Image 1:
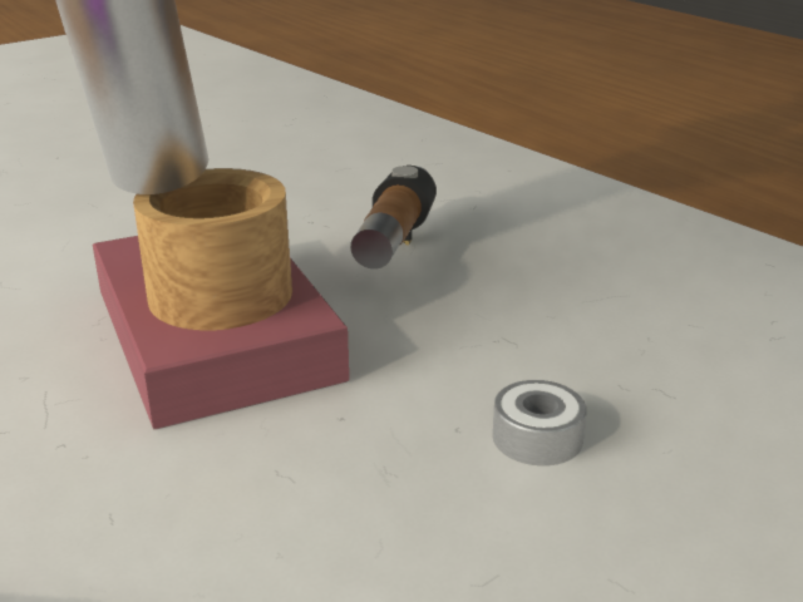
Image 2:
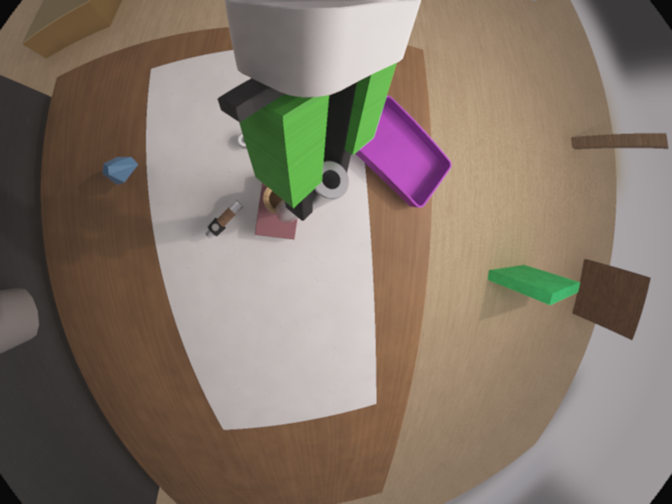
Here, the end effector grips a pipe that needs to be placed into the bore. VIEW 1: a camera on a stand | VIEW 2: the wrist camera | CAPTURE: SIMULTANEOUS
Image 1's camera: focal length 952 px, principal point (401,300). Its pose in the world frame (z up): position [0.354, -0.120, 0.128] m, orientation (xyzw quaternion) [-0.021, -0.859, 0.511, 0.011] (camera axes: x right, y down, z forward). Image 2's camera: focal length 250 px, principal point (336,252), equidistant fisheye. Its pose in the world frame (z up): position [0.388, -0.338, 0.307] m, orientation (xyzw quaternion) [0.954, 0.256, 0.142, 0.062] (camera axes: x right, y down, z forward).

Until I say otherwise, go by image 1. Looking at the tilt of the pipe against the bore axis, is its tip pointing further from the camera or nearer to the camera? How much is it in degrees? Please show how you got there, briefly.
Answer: If it were straight, the pipe would be seen about 70° from end-on
It's seen about 57° from end-on
Its rear end leans 70 - 57 = 13° nearer to the camera, so its tip points further from the camera
Answer: 13 deg further
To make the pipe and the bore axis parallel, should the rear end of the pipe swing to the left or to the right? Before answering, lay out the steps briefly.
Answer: Tip at (159,164)
30 mm back along its center line: (129,51)
If it were straight, that would be at (142,38)
The difference has a component of 13.5 px to the left
At about 4.64 px/mm, that's 13.5 / 4.64 = 2.9 mm
Its rear end leans asin(2.9 / 30) = 6° that way, so its tip points to the right
Answer: right
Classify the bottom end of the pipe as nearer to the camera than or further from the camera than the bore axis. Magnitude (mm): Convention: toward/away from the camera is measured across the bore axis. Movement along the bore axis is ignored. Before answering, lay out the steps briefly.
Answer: Tip at (159,164), bore at (210,194)
Gap along the axis ≈ 4.5 mm
Pushed straight in, it lands at (161,182)
Its miss has a component of 16.6 px further from the camera
Scale that way ≈ 1.52 px/mm
Offset = 16.6 / 1.52 = 10.9 mm
Answer: 10.9 mm further
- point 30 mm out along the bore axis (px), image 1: (197,67)
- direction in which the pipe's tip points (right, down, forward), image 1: [0.04, 0.73, 0.68]
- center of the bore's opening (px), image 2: (280,198)
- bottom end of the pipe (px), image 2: (286,211)
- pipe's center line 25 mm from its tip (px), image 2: (292,207)
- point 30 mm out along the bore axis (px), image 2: (280,197)
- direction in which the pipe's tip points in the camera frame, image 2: [-0.40, 0.00, 0.92]
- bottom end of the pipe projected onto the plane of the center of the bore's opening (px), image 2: (286,211)
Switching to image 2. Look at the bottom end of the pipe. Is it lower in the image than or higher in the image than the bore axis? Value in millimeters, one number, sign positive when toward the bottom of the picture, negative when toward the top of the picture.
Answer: 14.1
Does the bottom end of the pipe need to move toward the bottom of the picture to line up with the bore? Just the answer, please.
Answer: no
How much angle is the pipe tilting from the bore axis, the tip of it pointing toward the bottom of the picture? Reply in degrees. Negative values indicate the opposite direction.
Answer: 11
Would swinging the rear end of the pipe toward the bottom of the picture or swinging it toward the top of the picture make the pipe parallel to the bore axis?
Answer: down
